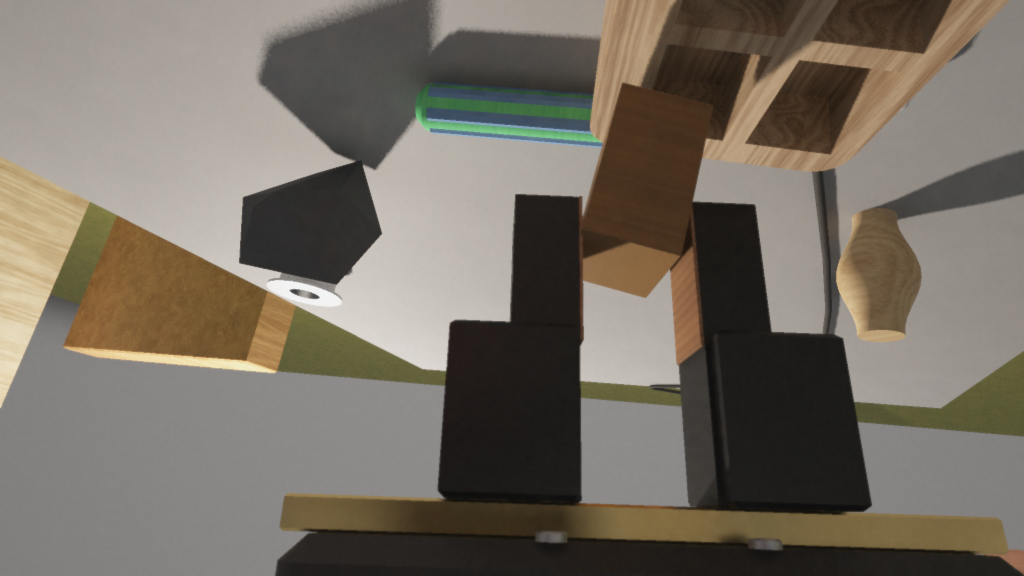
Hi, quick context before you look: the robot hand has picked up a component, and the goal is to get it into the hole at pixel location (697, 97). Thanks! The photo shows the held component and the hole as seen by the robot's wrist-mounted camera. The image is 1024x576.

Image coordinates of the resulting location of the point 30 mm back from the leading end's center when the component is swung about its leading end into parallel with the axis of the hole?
(640, 248)

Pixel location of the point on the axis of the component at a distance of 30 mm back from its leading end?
(622, 246)

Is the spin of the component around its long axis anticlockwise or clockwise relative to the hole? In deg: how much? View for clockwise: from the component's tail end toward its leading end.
clockwise, 2°

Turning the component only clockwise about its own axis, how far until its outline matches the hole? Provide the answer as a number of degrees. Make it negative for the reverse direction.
-2

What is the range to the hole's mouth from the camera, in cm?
15.0 cm

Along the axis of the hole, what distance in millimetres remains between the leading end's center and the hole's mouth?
8 mm

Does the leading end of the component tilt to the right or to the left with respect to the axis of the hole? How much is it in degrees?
right, 8°

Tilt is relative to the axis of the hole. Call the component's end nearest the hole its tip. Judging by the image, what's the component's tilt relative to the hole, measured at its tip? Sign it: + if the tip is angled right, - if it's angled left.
8°

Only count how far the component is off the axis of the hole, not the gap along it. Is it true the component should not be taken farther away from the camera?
Yes

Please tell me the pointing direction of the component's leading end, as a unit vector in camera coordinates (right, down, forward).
[0.28, -0.91, 0.29]

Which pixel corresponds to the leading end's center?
(651, 130)

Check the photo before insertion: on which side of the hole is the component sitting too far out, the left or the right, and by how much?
The left, 10 mm

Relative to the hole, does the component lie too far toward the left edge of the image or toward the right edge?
It lies too far toward the left edge.

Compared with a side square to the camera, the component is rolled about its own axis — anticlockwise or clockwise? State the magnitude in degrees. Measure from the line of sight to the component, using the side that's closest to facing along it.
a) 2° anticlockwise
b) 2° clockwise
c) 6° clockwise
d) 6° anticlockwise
c

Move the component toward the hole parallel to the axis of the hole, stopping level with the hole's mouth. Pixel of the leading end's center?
(653, 100)

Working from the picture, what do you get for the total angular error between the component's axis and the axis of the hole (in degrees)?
8°

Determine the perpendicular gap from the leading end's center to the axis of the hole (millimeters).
10 mm
